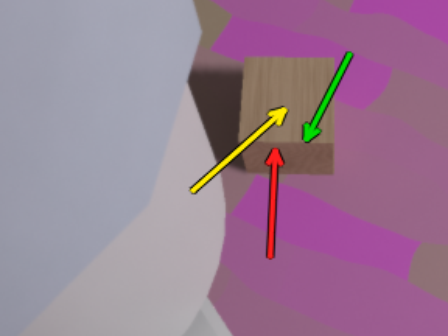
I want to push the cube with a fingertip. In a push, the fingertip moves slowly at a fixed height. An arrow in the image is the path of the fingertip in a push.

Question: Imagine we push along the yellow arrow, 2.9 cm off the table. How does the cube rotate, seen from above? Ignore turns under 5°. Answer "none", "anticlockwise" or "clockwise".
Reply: none
